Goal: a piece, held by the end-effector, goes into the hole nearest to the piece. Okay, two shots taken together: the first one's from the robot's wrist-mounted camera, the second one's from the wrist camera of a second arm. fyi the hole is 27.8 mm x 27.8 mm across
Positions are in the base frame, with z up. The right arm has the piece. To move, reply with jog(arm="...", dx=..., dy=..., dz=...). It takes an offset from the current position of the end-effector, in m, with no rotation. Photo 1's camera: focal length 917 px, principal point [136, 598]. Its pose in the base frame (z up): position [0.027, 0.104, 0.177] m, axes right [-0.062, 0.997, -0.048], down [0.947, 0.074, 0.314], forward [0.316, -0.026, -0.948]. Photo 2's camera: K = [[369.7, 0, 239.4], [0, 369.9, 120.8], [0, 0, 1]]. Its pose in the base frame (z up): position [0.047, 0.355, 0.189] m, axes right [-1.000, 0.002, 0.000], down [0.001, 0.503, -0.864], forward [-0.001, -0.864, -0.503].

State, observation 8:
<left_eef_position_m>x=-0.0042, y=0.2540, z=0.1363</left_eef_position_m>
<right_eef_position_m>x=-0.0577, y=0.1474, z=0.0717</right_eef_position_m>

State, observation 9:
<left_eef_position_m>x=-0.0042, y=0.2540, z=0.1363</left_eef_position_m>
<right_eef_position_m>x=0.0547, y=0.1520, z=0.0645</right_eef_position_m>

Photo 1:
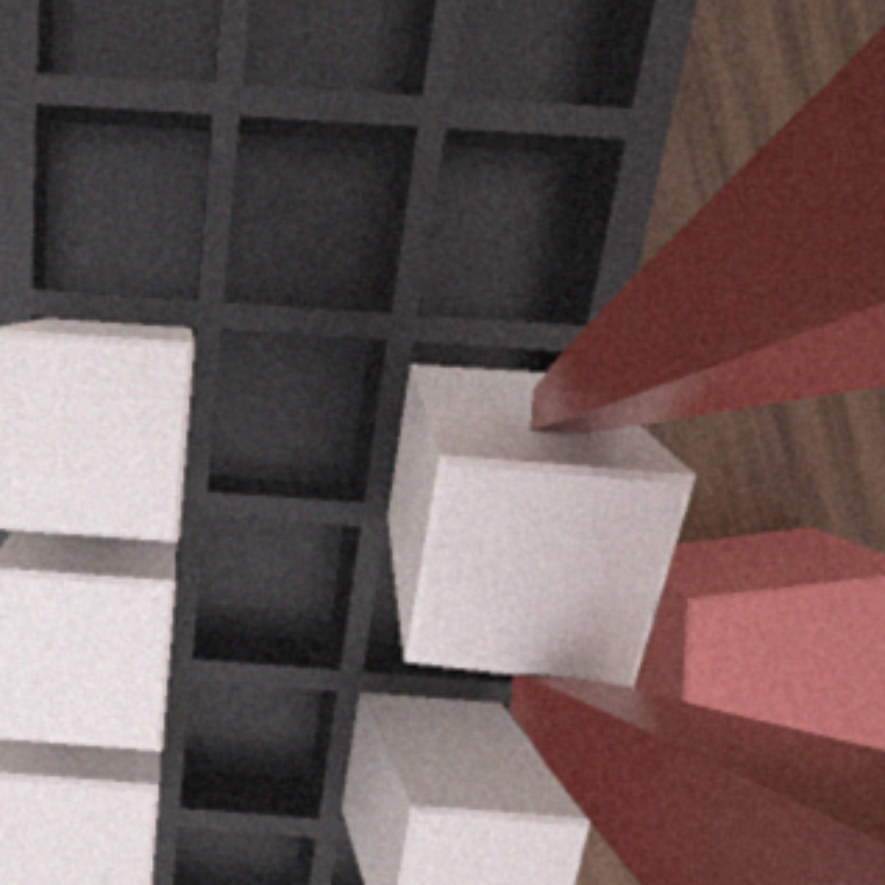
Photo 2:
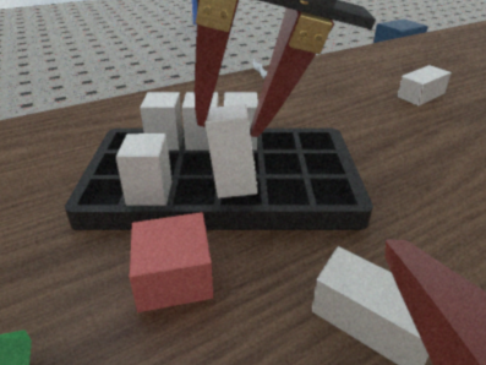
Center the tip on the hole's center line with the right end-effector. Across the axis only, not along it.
jog(arm="right", dx=-0.0025, dy=0.0011, dz=0.0000)
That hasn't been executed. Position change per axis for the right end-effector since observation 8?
x=0.1124, y=0.0046, z=-0.0072
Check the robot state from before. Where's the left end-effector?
x=-0.0042, y=0.2540, z=0.1363
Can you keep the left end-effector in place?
jog(arm="left", dx=0.0000, dy=0.0000, dz=0.0000)
